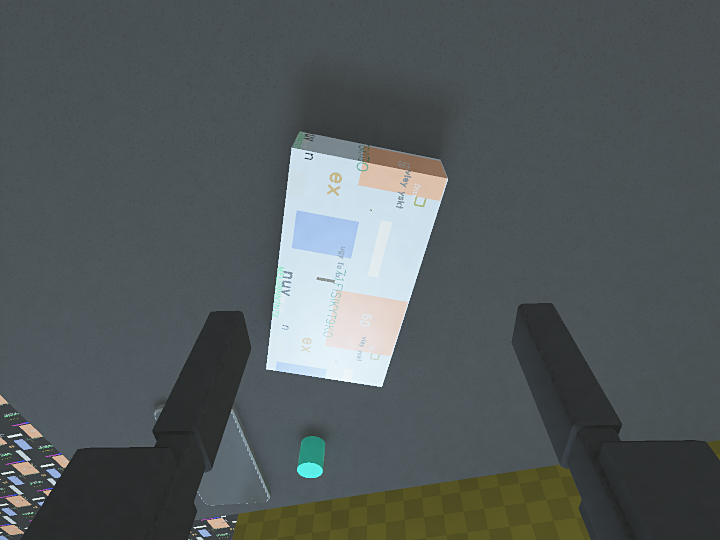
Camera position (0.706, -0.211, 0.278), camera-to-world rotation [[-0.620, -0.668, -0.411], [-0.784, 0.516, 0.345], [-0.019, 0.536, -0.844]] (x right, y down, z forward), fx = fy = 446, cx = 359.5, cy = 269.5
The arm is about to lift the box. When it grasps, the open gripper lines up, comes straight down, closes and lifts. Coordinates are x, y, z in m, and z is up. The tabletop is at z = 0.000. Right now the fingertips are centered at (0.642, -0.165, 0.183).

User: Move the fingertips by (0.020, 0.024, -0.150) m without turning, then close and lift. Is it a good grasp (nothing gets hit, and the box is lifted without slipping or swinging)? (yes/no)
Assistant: no
